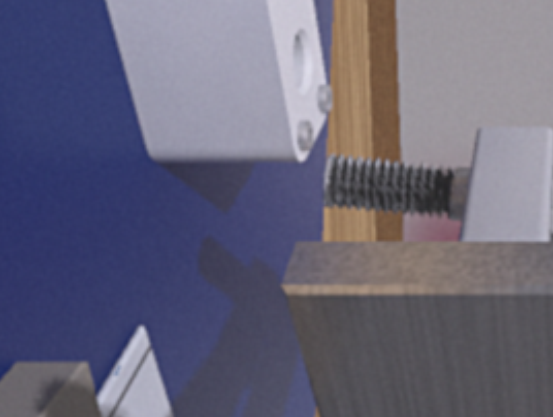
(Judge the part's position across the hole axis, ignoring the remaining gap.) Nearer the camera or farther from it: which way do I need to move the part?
Farther from it.
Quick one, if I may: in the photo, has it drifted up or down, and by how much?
Down, 22.5 mm
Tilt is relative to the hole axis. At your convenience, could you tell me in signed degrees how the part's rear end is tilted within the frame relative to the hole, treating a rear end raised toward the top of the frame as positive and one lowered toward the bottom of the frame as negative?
-6°
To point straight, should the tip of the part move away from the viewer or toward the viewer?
away
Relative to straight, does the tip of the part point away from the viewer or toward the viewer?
toward
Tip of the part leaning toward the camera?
Yes
